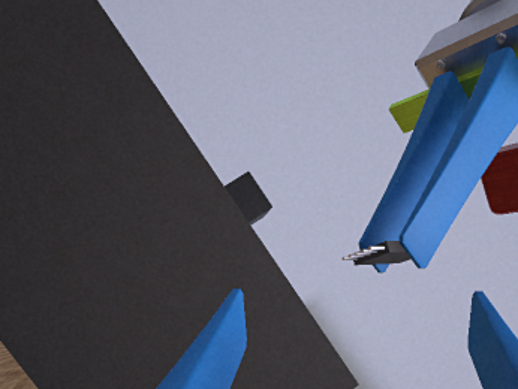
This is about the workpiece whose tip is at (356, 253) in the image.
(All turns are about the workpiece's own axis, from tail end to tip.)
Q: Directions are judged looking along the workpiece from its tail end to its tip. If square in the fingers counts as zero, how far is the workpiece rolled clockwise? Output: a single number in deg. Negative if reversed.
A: 9
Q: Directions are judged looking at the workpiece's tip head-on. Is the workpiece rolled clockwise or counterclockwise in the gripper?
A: Counterclockwise
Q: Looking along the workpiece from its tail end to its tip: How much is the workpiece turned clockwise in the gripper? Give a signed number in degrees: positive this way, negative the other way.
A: 9
